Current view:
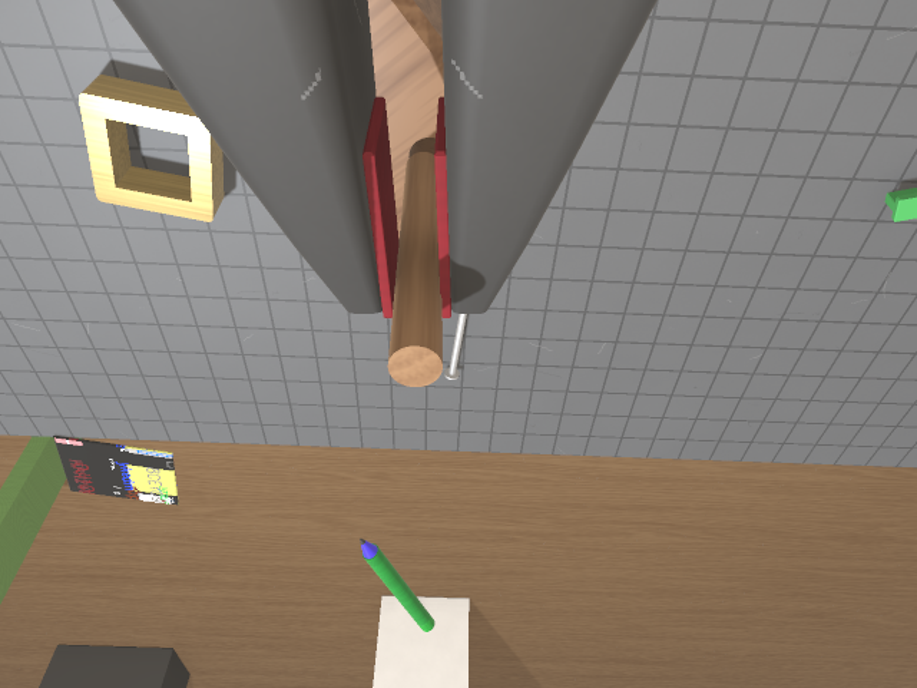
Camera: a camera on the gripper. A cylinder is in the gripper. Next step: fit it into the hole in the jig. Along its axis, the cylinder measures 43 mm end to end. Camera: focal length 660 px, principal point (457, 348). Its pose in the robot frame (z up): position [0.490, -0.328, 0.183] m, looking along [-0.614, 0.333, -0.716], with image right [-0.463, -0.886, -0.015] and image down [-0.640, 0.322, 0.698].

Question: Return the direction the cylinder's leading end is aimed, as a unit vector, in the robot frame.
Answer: [-0.05, 0.07, -1.00]
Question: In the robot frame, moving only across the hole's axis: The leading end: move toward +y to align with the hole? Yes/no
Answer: No
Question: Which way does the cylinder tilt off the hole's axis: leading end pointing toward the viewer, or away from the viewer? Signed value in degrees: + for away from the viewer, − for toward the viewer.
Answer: 5
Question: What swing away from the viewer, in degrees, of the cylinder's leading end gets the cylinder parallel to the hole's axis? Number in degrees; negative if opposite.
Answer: -5
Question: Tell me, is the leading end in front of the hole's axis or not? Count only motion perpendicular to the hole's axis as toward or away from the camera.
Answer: No
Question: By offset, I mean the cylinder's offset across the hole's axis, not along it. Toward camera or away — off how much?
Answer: 0.9 mm away from the camera.
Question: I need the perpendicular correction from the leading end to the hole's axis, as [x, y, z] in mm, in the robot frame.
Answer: [0.3, -1.2, 0.0]
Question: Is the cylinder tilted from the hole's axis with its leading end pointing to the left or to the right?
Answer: Left
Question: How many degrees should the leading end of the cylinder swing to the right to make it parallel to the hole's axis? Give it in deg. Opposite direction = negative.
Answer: 2
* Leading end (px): (423, 168)
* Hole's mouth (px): (430, 157)
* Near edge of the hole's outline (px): (432, 137)
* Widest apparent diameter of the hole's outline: 43 px
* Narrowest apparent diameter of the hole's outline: 39 px
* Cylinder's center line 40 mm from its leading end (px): (416, 347)
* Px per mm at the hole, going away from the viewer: 6.3
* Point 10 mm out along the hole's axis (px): (427, 194)
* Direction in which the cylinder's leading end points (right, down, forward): [-0.02, -0.64, 0.77]
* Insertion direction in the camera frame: [0.01, -0.70, 0.72]
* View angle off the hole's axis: 28°
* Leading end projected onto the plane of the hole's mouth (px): (424, 162)
